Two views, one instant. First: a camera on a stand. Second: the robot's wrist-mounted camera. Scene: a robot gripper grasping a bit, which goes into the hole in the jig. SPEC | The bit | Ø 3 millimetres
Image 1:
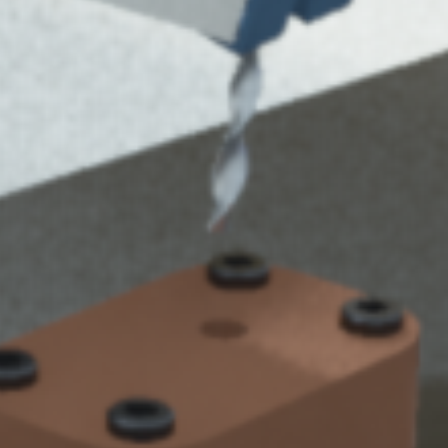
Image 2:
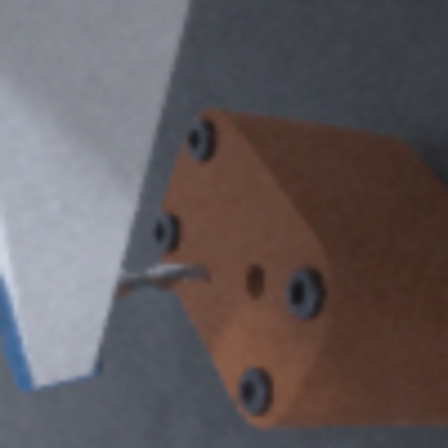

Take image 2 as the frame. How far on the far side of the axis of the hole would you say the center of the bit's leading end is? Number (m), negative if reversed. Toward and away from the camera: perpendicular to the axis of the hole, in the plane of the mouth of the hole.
-0.0023

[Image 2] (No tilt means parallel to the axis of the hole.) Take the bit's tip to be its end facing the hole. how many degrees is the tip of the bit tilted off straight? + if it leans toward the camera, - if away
-13°

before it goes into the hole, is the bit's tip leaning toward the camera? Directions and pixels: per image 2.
no
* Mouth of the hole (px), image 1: [223, 329]
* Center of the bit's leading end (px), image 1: [218, 230]
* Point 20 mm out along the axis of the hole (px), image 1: [229, 119]
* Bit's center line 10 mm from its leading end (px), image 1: [238, 121]
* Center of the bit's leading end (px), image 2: [203, 272]
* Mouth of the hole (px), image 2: [255, 281]
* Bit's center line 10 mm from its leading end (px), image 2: [137, 282]
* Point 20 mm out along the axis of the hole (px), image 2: [106, 274]
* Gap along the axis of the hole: 0.0086 m
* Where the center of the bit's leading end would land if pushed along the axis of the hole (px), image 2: [265, 276]
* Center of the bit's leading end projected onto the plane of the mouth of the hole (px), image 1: [215, 319]

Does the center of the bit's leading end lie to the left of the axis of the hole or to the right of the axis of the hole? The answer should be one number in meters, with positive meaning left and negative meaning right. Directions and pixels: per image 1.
0.0007

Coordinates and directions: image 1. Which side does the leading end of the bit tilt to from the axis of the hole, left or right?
Left

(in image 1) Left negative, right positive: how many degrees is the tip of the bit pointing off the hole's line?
-9°
